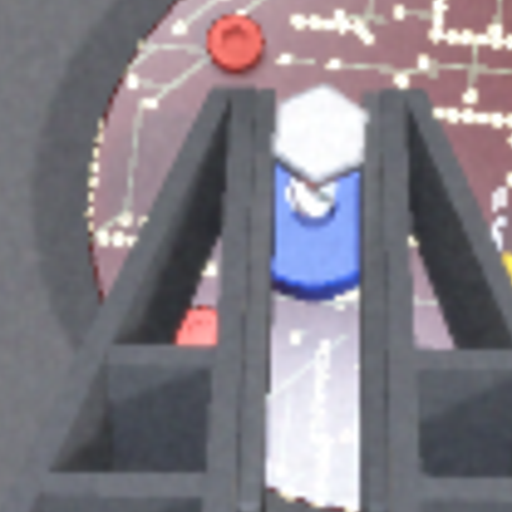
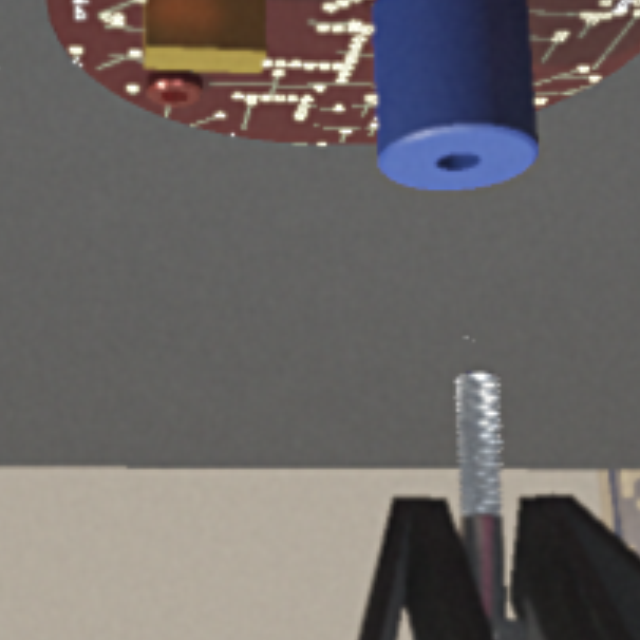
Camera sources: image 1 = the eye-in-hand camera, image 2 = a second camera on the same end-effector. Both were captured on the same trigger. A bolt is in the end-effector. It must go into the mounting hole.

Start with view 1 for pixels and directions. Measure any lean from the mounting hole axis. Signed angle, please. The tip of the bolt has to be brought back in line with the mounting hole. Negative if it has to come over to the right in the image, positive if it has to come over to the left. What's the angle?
-1.5°
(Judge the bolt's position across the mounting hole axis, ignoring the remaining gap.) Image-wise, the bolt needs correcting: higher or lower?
Higher
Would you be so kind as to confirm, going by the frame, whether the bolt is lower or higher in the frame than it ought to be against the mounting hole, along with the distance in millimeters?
Lower, 1.7 mm
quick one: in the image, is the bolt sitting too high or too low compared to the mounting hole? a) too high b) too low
b
